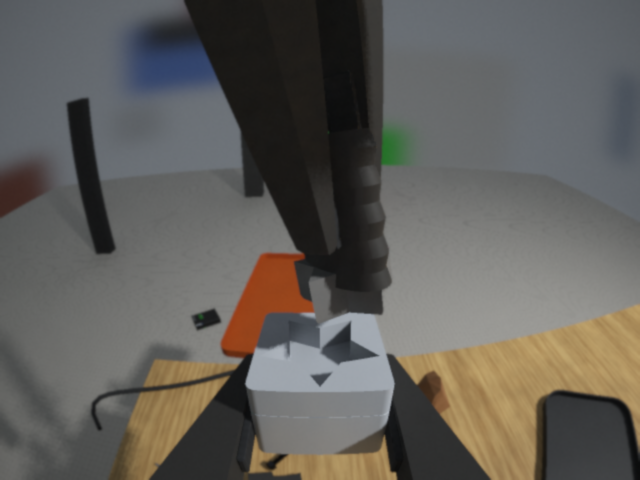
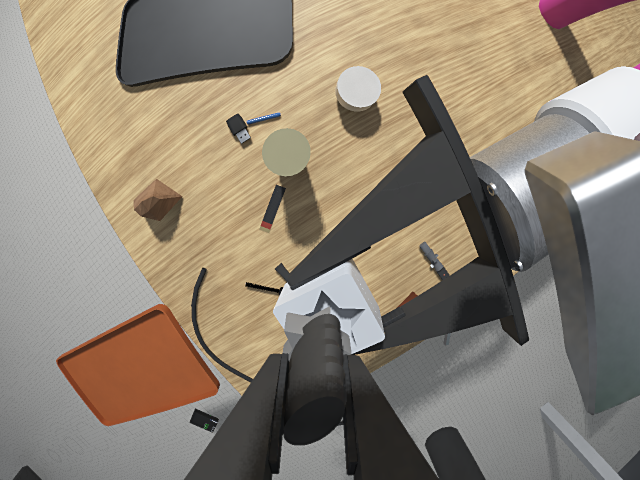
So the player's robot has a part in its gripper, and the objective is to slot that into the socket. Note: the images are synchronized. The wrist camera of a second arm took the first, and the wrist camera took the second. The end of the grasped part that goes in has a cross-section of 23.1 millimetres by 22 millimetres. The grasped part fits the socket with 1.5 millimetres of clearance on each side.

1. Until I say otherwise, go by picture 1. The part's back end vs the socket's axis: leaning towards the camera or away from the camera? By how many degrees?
Towards, 1 degree

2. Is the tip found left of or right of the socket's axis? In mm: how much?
Right, 6.5 mm

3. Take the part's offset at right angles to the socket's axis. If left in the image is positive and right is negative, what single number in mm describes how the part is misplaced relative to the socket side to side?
-6.5 mm

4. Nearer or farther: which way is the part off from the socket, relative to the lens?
Farther

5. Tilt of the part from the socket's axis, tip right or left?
Right

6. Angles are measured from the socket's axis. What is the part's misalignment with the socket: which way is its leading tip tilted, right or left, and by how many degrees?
Right, 9 degrees
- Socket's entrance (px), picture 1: [319, 345]
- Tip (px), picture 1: [347, 299]
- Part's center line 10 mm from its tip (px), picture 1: [342, 260]
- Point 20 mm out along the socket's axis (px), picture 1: [319, 273]
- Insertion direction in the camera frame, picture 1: [0.00, 0.96, 0.29]
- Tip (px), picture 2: [314, 331]
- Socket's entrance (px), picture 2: [329, 325]
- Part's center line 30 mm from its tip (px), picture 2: [312, 400]
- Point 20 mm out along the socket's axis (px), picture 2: [326, 356]
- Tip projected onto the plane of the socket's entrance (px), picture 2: [317, 313]
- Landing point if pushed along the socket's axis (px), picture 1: [345, 341]

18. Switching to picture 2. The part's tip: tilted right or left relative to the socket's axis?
Left

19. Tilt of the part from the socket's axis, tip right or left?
Left
